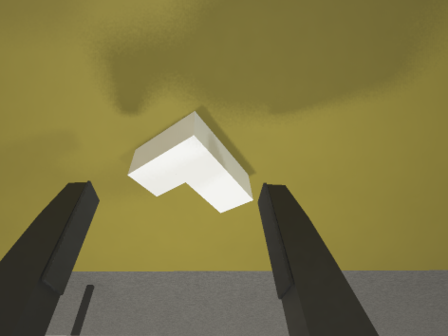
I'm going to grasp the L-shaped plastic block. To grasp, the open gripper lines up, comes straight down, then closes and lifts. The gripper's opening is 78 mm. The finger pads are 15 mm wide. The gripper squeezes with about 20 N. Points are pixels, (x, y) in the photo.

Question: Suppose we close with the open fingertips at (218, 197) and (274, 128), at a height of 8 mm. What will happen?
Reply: It's held firmly, and lifts cleanly.
